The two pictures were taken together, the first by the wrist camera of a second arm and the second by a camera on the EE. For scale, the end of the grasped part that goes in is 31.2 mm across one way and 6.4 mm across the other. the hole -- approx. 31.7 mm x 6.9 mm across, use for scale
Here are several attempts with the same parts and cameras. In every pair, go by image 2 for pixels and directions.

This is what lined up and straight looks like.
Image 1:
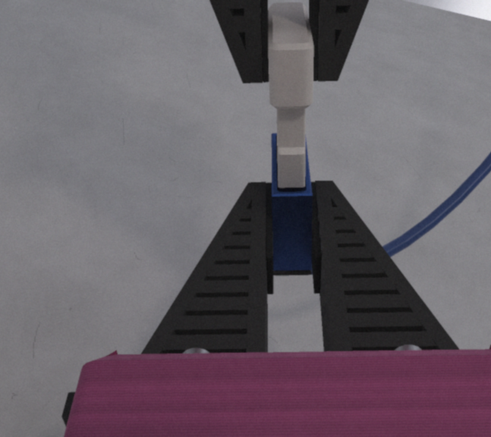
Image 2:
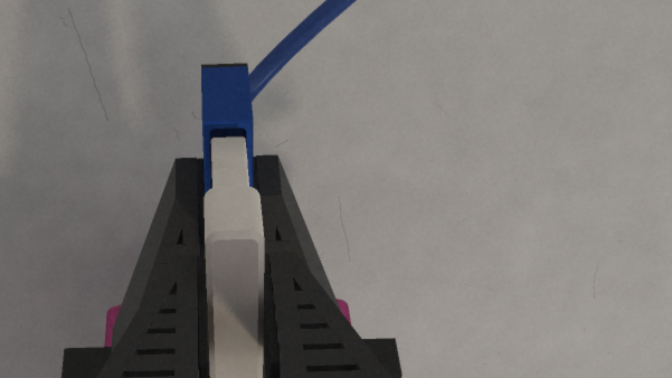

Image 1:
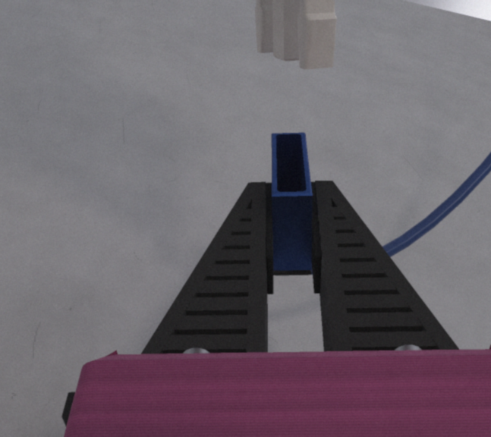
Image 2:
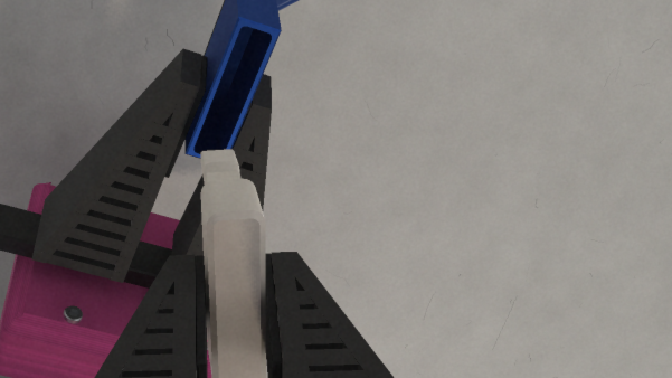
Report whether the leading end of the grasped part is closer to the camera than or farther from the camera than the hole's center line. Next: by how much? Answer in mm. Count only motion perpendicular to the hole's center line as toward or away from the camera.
Farther, 10.0 mm
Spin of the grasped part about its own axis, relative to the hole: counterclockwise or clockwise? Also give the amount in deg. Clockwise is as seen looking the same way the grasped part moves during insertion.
Counterclockwise, 21°
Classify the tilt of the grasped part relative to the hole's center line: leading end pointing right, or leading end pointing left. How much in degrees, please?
Left, 4°
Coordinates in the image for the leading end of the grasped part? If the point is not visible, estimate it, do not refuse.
(219, 216)

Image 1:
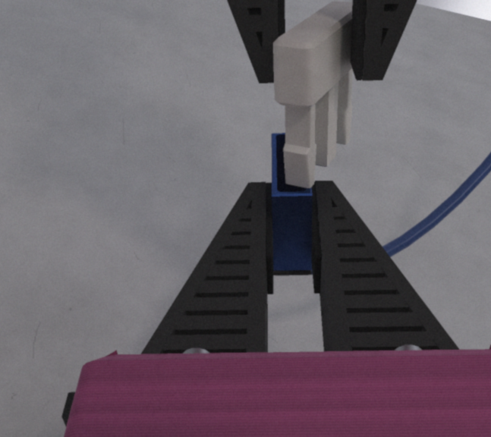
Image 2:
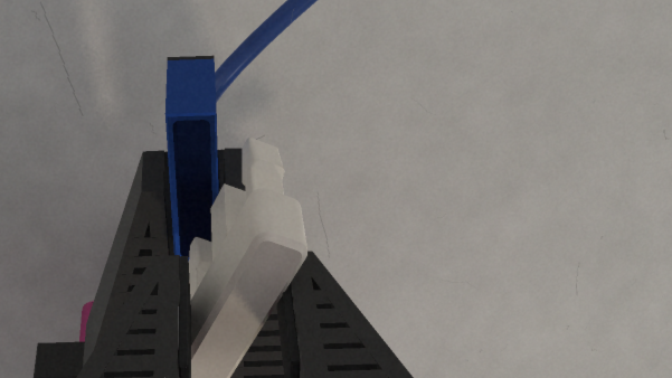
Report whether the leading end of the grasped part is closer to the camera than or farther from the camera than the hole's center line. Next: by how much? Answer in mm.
Farther, 1.6 mm
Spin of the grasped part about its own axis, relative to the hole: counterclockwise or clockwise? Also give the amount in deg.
Clockwise, 25°
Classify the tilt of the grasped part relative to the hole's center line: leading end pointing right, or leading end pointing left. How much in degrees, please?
0°
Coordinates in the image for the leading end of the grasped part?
(232, 200)

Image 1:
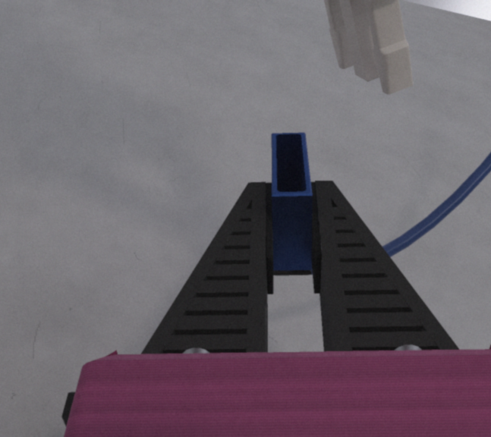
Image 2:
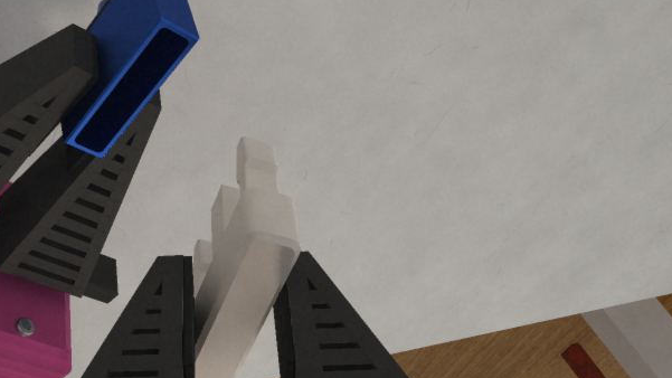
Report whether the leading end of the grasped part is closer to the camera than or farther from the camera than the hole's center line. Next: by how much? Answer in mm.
Farther, 14.3 mm
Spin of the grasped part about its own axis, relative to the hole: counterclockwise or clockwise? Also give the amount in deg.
Counterclockwise, 18°
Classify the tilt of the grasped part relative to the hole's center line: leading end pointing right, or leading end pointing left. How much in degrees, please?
Right, 8°
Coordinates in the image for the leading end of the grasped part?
(231, 200)
